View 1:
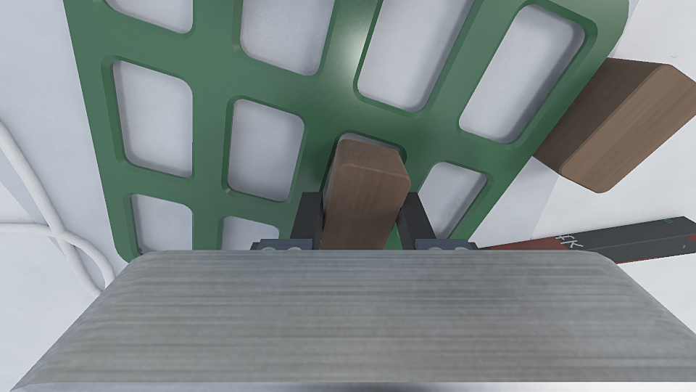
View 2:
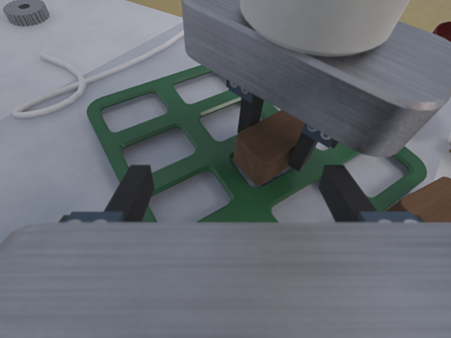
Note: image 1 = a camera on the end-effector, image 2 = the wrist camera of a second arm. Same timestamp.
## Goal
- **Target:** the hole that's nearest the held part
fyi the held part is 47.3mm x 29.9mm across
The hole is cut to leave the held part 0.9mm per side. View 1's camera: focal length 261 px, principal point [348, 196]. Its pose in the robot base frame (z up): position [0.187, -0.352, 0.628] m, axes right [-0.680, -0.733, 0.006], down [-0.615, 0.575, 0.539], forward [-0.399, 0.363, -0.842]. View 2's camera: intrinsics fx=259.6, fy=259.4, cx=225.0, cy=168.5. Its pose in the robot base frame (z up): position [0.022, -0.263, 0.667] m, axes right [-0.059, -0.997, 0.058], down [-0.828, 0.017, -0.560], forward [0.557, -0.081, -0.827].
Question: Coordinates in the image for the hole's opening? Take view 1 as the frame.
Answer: [357, 185]
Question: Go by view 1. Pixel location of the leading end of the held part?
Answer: [358, 186]
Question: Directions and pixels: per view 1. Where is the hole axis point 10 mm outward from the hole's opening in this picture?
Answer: [358, 195]
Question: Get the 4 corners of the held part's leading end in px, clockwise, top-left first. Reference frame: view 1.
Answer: [340, 138], [400, 151], [372, 226], [322, 217]
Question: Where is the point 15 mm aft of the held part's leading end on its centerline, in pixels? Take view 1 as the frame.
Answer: [359, 203]
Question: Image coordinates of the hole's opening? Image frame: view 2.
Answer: [267, 158]
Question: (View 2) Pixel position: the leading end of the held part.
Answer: [268, 157]
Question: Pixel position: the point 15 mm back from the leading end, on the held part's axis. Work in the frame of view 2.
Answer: [272, 144]
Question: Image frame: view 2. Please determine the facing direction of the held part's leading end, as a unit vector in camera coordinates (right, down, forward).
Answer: [-0.06, 0.55, 0.83]
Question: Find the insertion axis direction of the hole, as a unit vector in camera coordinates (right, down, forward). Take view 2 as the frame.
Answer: [-0.06, 0.56, 0.83]
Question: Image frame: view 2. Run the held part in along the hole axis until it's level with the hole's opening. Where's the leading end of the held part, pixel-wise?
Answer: [267, 158]
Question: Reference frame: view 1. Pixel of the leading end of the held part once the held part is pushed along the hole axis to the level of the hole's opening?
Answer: [358, 185]
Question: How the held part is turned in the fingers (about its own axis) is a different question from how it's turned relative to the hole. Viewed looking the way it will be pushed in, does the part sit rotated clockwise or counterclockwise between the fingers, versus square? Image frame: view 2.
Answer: clockwise
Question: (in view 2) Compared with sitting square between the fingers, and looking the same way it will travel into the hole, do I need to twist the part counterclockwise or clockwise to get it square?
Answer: counterclockwise
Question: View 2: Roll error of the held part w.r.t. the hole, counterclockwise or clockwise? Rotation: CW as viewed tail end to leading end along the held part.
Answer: Counterclockwise
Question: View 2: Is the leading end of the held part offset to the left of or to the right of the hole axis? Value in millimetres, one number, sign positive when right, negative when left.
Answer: 0.1
